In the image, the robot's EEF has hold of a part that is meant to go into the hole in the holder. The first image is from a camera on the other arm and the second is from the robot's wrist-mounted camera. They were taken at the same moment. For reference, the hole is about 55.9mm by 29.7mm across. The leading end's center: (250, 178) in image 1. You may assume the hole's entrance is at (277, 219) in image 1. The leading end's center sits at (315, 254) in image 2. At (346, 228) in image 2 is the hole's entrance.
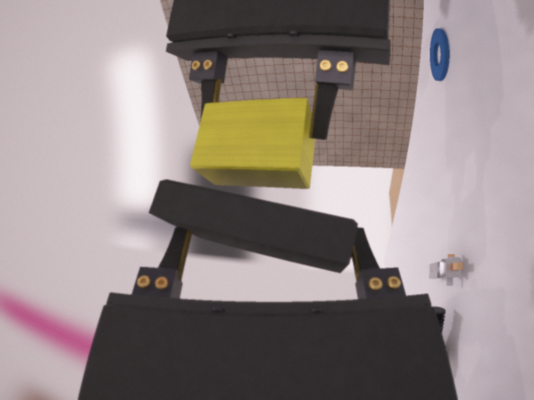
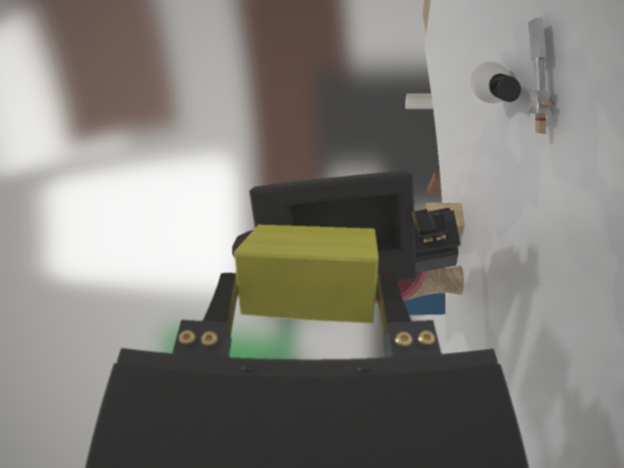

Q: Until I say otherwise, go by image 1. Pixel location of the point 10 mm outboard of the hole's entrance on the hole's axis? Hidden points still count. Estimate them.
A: (282, 199)

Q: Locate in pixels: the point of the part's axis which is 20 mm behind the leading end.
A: (256, 141)

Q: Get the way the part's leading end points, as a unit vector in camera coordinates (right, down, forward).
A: [-0.13, 0.96, -0.24]

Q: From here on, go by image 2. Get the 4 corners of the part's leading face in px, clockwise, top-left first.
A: (260, 226), (372, 230), (369, 281), (263, 275)

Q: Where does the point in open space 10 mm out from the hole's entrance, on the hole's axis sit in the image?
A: (348, 234)

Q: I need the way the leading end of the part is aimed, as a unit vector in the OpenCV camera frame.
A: [0.10, -0.32, 0.94]

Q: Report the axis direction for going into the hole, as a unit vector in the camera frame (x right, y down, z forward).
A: [-0.01, -0.28, 0.96]

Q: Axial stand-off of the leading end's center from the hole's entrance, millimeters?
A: 15 mm

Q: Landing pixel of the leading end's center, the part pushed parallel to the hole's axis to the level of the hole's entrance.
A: (315, 244)

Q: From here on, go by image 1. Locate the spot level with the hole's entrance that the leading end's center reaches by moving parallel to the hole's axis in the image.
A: (241, 208)

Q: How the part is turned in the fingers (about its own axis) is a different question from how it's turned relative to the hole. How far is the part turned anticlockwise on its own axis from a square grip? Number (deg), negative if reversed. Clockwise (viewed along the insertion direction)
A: 0

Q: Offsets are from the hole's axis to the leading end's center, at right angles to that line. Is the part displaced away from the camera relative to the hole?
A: No

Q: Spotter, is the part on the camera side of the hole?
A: Yes

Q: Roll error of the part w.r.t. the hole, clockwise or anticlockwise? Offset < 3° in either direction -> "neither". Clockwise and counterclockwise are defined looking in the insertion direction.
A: clockwise

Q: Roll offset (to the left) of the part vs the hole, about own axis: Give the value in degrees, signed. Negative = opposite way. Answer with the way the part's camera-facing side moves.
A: 7

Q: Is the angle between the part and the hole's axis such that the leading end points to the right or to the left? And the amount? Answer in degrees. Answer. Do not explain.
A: 7° right

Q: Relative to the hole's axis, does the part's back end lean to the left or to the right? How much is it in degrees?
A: 7° left

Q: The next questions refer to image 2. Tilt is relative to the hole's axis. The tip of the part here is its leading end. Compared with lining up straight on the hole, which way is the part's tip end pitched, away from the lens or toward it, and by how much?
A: Toward the lens, 2°
